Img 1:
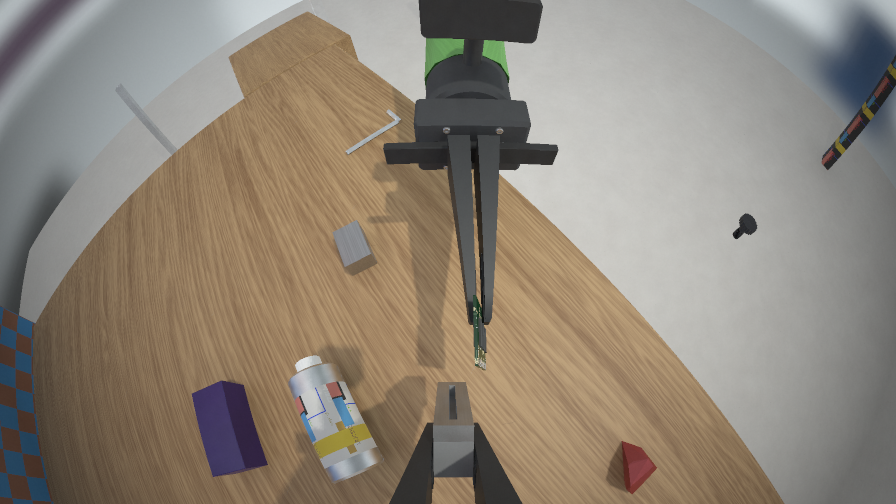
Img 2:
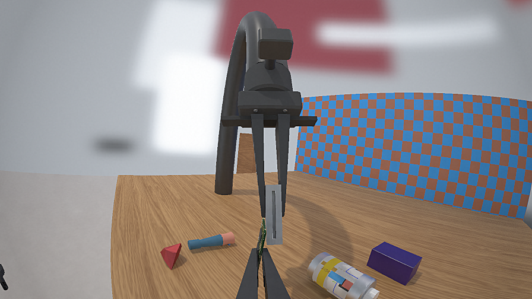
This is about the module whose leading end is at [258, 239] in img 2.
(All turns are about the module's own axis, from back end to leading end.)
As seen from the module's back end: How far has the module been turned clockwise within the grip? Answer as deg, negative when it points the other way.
11

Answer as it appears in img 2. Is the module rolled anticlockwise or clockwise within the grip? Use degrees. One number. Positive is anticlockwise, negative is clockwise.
-11

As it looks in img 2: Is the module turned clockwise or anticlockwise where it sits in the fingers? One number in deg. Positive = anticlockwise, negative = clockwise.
-11

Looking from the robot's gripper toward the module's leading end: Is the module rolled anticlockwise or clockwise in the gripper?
clockwise
